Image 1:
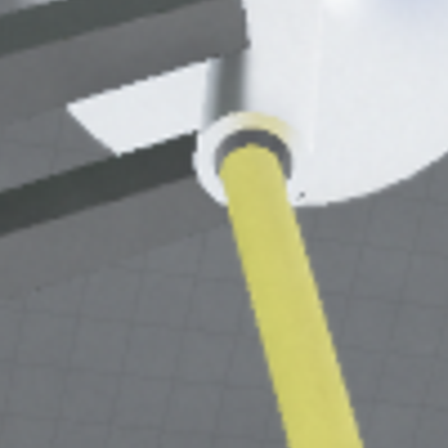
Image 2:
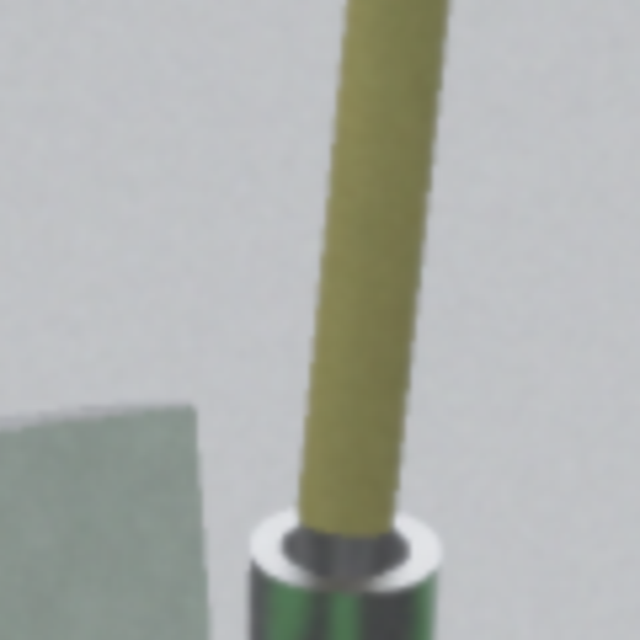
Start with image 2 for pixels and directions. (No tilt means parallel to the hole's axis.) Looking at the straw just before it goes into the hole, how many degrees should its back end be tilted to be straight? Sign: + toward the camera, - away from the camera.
+11.3°

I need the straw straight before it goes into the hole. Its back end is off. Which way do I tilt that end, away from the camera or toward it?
Toward the camera.

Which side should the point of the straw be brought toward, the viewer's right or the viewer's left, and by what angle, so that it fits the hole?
The viewer's right, 3.3°
